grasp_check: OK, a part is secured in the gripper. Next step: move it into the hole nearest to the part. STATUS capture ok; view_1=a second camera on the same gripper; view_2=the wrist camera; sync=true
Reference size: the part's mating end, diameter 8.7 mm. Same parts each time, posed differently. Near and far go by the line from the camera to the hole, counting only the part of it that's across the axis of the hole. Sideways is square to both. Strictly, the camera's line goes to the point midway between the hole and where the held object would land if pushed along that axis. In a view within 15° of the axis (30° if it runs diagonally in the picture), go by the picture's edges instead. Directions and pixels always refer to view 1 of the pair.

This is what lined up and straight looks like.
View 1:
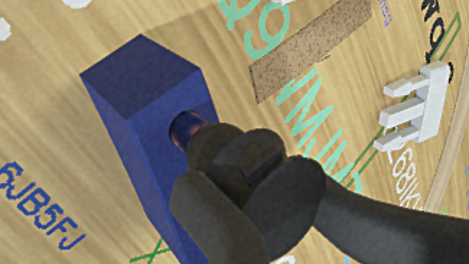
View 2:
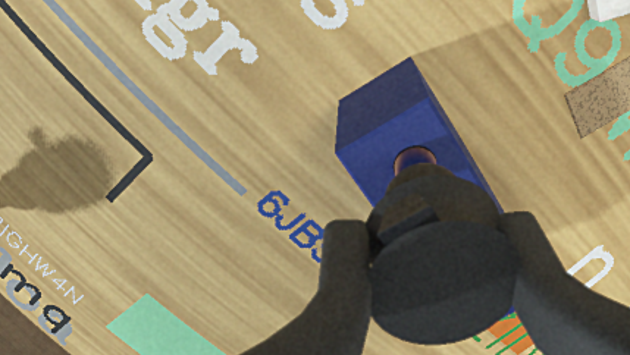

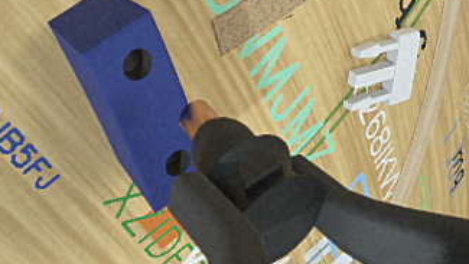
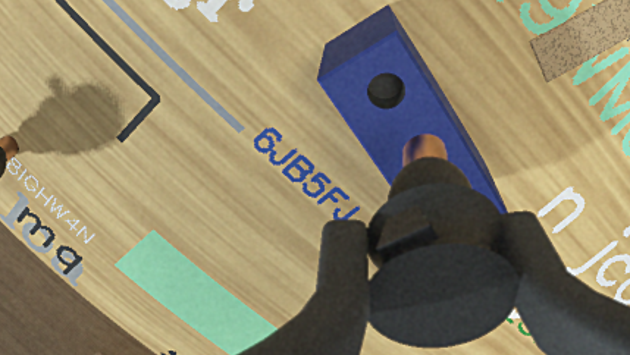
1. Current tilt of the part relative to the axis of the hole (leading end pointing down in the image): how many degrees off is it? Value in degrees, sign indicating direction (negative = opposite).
-6
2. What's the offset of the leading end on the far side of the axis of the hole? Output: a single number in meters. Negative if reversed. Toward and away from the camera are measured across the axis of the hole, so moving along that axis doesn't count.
0.008
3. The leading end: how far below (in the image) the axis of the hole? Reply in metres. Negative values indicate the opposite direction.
0.001

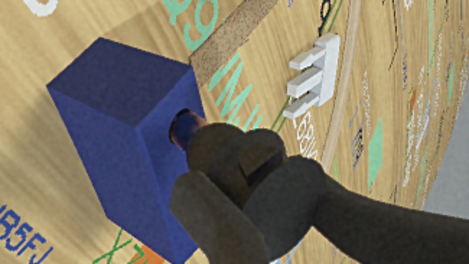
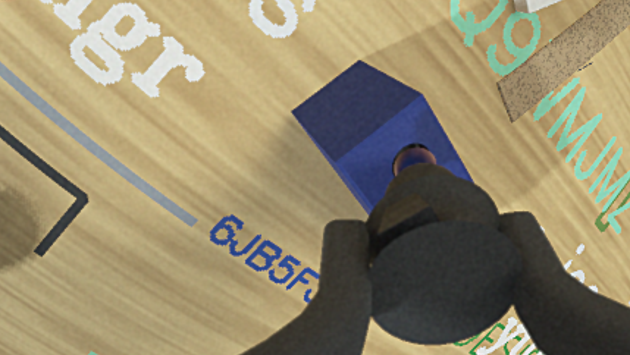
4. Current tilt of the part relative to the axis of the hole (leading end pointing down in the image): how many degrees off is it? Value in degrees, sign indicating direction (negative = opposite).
-10
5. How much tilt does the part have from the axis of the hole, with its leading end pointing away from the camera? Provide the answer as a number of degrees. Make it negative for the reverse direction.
18
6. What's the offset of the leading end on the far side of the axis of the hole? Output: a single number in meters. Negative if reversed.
0.000
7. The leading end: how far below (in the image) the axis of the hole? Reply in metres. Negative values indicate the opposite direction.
0.000
